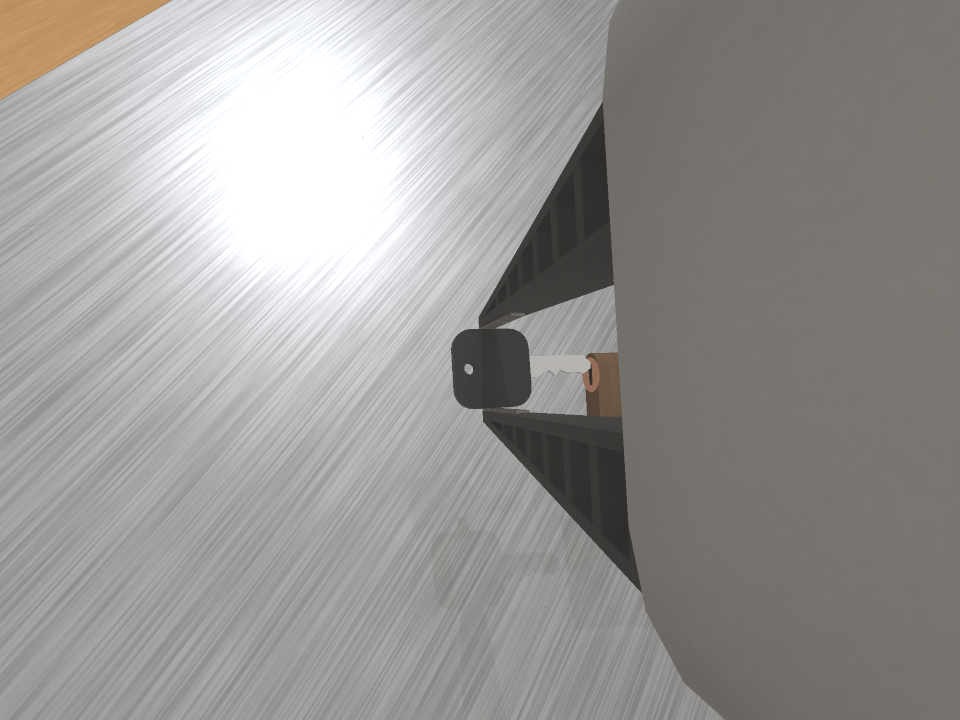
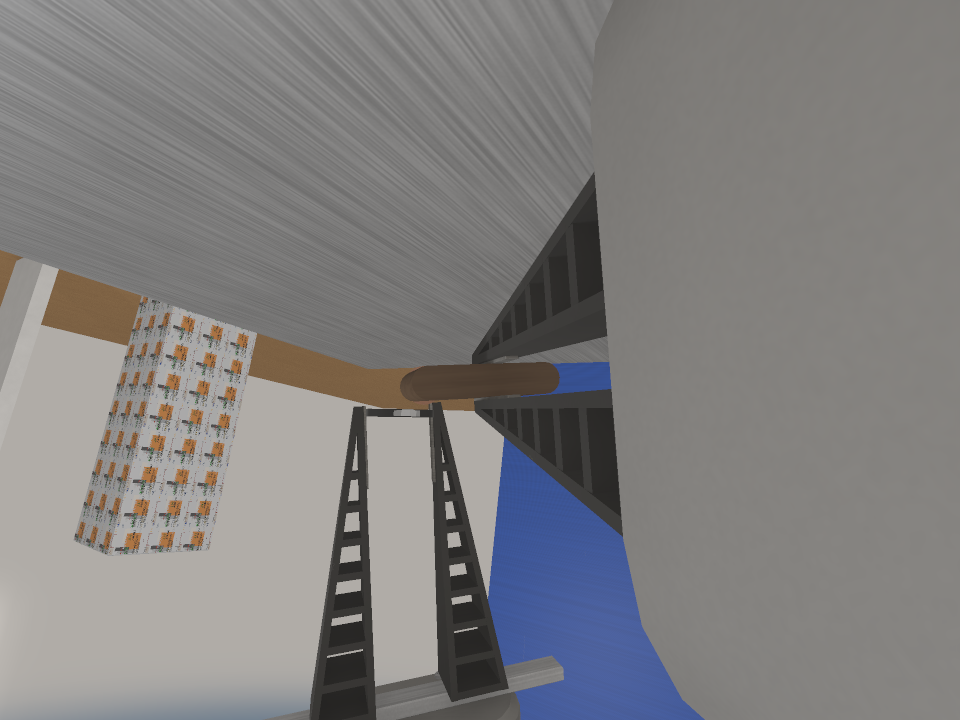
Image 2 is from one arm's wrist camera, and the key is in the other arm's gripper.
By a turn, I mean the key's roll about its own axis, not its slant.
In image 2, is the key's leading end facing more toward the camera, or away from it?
Toward
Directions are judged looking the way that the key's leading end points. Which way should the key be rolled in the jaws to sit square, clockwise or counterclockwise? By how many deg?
Clockwise, 4°
